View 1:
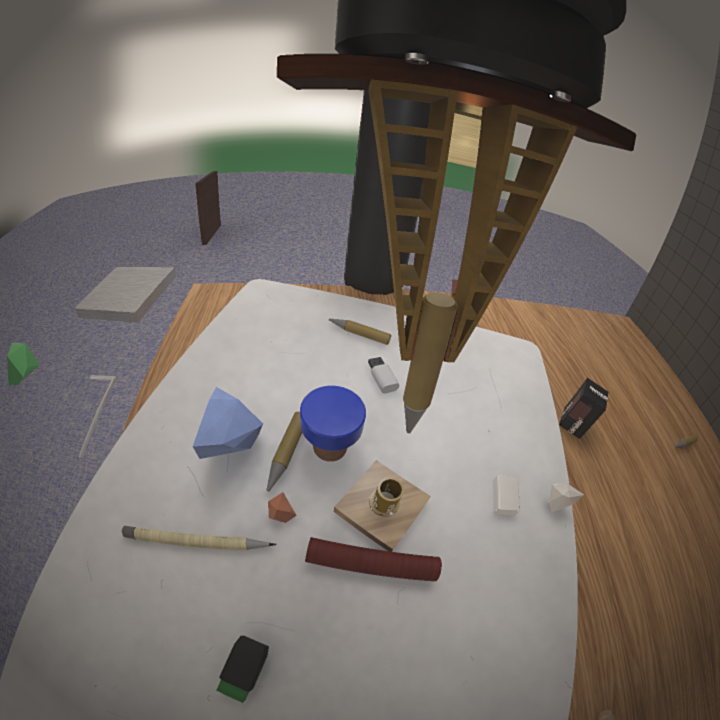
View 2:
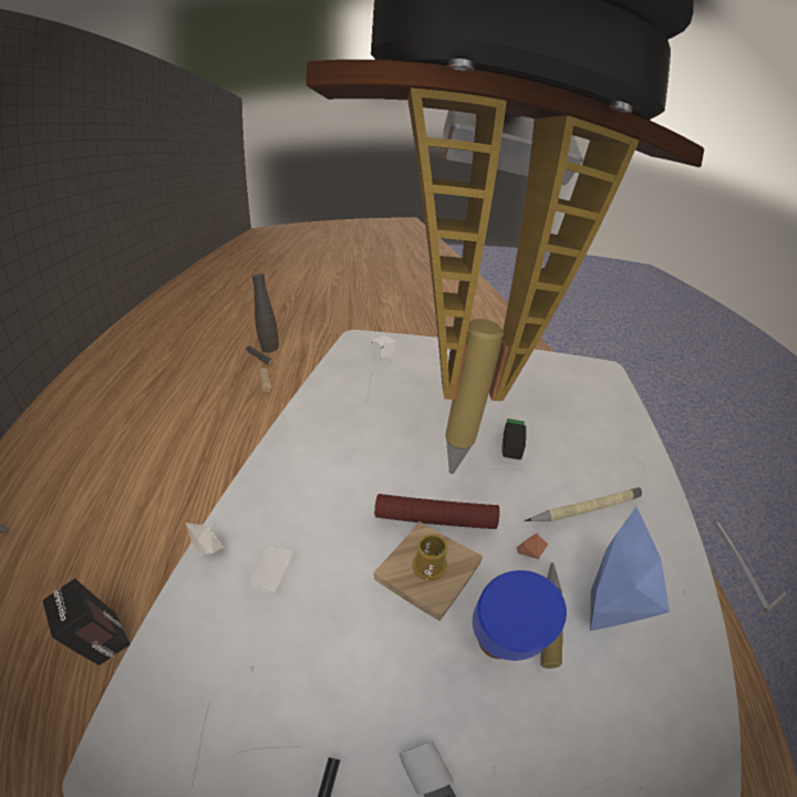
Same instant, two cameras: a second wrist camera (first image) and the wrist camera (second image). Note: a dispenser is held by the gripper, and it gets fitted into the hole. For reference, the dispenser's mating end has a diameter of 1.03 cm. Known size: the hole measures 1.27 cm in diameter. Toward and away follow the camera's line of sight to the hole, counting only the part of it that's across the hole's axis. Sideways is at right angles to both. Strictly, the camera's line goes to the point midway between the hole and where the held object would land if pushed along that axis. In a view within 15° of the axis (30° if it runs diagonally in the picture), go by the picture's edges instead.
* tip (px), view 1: (408, 431)
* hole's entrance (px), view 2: (432, 546)
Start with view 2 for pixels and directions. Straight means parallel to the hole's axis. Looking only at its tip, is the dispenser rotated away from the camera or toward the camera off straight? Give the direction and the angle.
Away from the camera, 3°
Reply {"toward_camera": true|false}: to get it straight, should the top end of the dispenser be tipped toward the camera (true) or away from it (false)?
{"toward_camera": false}
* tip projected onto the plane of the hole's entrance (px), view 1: (385, 486)
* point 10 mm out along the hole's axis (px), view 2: (434, 535)
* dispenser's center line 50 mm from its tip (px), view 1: (432, 336)
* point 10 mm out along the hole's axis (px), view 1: (394, 481)
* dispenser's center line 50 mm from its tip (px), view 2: (476, 367)
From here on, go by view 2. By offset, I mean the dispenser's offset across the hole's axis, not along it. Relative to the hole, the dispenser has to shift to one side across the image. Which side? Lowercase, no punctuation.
left
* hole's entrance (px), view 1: (390, 488)
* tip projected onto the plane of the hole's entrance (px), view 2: (439, 547)
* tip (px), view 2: (451, 472)
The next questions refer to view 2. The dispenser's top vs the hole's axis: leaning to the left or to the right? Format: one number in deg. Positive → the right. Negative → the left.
+4
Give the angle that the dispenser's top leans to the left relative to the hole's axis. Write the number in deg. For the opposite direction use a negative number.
-4
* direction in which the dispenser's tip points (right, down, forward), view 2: [-0.06, 0.78, 0.63]
